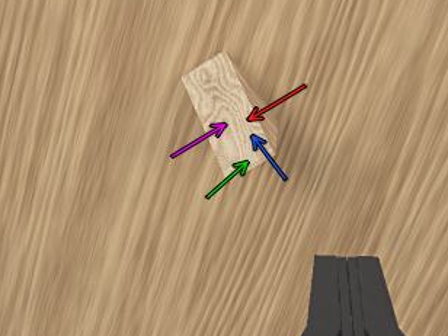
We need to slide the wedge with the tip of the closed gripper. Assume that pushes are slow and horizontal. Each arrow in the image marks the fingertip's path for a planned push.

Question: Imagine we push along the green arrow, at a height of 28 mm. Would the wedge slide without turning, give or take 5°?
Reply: No
